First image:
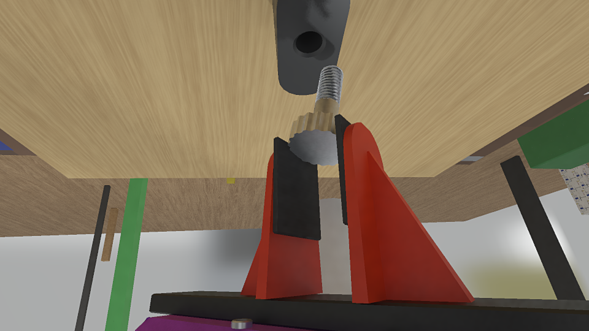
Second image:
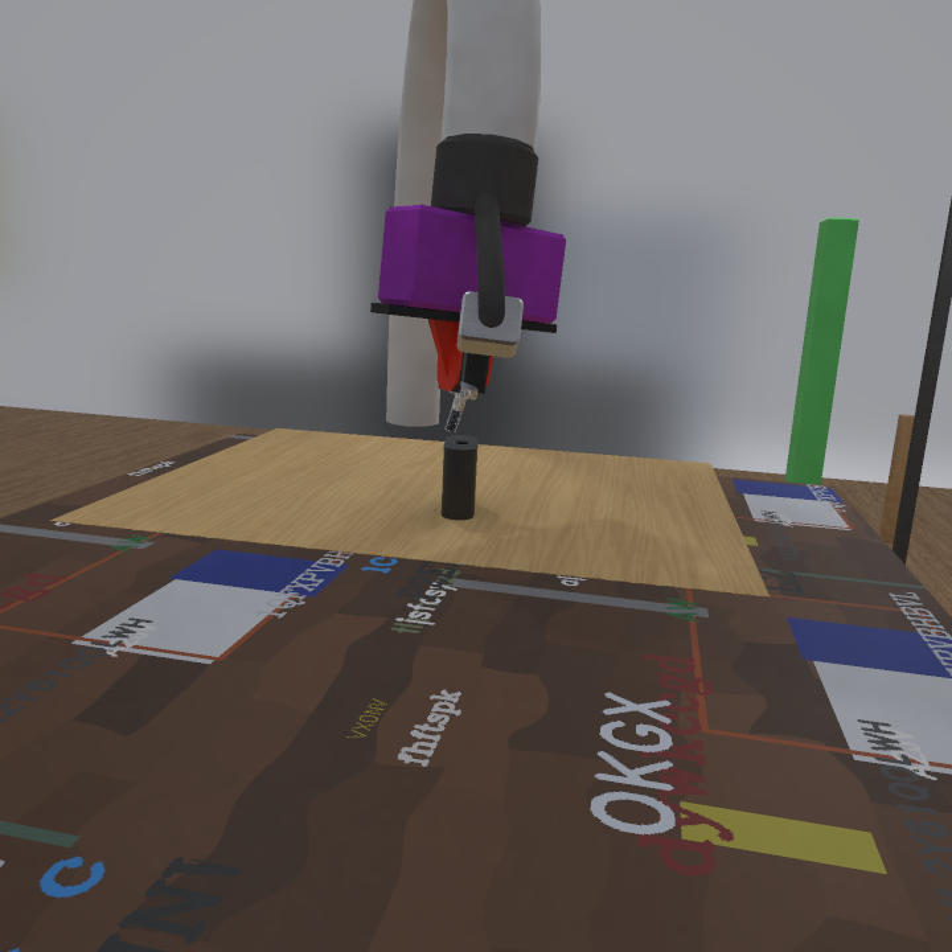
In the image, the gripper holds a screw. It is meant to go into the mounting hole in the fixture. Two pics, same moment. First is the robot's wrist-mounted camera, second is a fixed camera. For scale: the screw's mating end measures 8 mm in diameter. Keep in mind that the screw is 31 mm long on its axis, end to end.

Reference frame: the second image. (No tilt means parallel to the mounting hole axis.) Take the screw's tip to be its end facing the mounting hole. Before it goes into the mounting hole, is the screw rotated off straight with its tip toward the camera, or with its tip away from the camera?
It's rotated with its tip away from the camera.
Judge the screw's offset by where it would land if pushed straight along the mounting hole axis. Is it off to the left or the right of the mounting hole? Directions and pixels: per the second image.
left
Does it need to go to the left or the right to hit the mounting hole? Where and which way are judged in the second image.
right
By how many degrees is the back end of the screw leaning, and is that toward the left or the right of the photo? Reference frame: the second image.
14.9°, toward the right.
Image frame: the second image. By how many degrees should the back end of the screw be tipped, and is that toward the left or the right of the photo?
14.9°, toward the left.
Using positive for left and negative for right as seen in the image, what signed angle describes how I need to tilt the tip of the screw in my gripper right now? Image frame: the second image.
-14.9°
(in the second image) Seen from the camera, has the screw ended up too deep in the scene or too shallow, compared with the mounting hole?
Too deep
